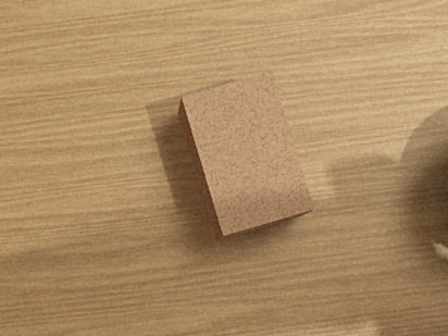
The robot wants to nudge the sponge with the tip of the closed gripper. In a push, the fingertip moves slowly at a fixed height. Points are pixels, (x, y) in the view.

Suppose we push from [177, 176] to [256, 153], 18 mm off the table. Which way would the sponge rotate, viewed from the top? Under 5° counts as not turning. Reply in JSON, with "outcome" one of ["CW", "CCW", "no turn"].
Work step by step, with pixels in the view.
In the view, it goes mostly right.
The center of mass is at [243, 158].
The push's line passes through the center of mass.
Pushing right, through the center of mass, slides it with almost no turn.
Answer: {"outcome": "no turn"}
